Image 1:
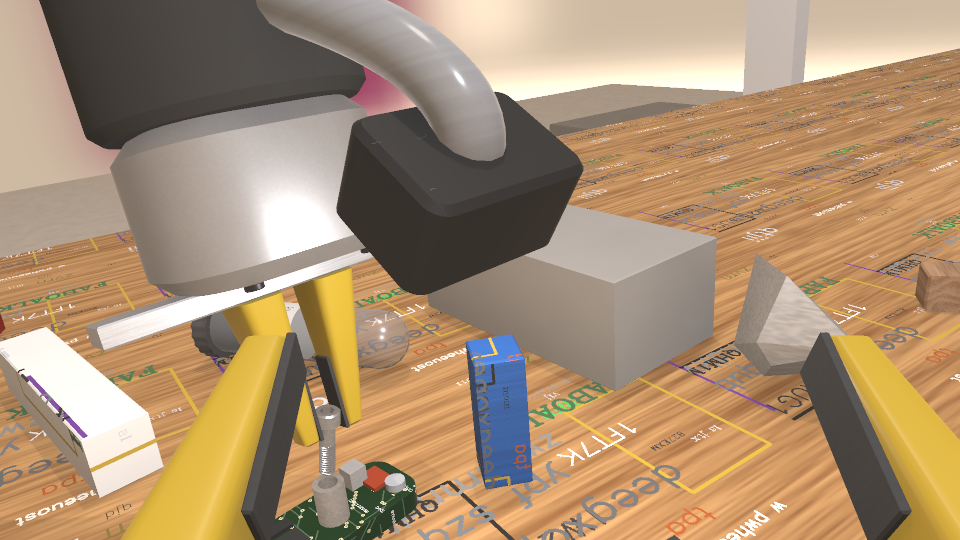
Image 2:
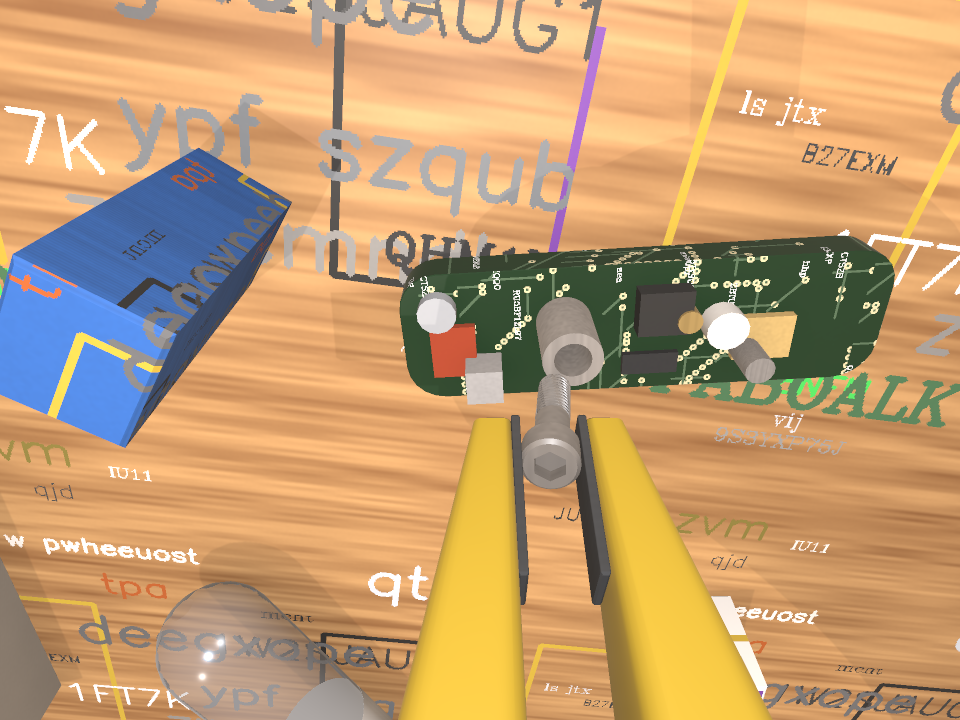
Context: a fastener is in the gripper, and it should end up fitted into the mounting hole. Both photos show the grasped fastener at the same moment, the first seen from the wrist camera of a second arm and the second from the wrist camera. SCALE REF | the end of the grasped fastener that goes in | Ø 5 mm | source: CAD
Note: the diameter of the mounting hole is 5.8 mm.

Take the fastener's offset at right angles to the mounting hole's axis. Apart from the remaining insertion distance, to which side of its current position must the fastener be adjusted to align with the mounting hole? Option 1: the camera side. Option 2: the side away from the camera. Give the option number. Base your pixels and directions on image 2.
1
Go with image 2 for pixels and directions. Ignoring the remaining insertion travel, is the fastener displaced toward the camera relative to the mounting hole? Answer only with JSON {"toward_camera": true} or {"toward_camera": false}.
{"toward_camera": false}
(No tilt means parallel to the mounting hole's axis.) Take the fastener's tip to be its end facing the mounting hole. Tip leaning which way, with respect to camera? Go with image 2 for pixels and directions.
Away from the camera.
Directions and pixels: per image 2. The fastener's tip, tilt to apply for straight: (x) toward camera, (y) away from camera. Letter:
x
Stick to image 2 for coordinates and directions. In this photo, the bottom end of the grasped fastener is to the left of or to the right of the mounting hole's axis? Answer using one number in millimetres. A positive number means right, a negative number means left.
-3.6
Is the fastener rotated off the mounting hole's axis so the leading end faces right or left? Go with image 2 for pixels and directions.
Right
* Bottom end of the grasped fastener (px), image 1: (327, 470)
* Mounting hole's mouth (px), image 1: (327, 482)
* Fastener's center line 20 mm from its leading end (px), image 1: (327, 412)
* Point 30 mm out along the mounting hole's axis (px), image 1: (311, 393)
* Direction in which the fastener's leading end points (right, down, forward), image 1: [-0.07, 0.94, 0.32]
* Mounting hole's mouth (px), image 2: (573, 360)
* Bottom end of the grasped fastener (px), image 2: (554, 387)
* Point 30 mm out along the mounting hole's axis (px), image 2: (608, 500)
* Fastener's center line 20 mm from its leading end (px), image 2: (550, 463)
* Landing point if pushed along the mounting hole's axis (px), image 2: (554, 385)
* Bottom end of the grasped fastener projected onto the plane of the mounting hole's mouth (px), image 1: (327, 472)
